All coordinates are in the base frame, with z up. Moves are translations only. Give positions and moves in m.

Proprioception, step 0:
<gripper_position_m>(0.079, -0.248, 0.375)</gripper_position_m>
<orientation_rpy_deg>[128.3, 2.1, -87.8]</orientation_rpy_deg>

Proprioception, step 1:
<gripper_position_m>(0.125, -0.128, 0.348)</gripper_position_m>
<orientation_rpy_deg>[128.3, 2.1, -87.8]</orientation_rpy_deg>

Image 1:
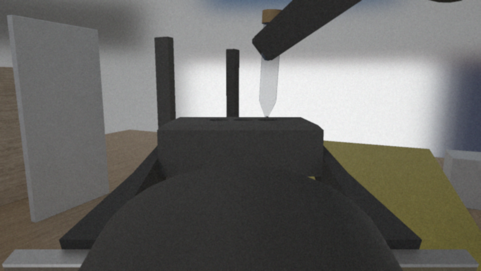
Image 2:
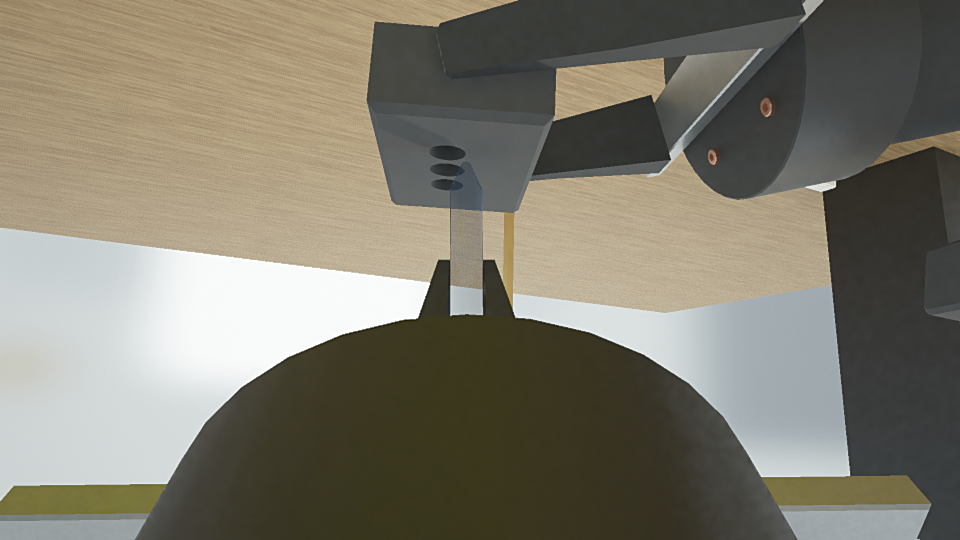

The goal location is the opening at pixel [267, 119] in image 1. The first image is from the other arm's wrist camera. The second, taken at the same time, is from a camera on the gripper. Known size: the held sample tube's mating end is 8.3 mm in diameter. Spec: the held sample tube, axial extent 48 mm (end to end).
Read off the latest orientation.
[128.3, 2.1, -87.8]
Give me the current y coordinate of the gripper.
-0.128 m
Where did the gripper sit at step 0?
(0.079, -0.248, 0.375)
